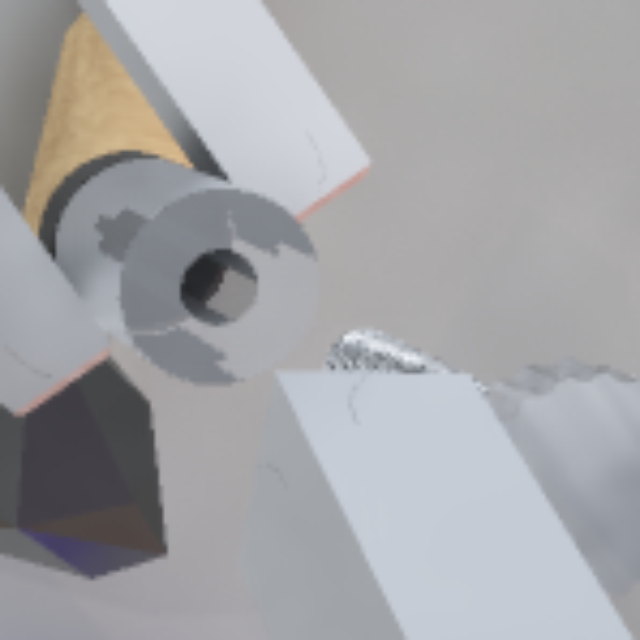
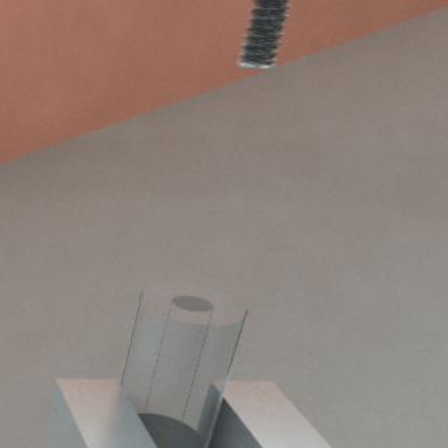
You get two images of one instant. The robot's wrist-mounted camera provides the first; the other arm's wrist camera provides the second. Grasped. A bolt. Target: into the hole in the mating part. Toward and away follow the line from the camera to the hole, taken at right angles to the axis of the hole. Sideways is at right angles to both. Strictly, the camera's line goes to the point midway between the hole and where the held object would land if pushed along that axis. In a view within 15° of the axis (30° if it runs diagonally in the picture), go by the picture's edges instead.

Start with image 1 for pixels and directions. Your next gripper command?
It's lined up and straight, so slide it straight in.
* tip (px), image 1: (361, 365)
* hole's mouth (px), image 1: (219, 287)
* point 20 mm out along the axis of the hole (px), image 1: (317, 340)
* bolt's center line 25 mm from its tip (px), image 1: (548, 464)
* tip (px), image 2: (255, 65)
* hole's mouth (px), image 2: (192, 303)
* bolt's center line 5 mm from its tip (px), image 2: (268, 14)
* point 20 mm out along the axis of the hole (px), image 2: (235, 138)
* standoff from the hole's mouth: 28 mm
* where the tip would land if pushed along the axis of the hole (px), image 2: (193, 303)
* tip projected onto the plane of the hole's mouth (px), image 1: (218, 288)
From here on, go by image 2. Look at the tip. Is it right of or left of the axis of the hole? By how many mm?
0 mm
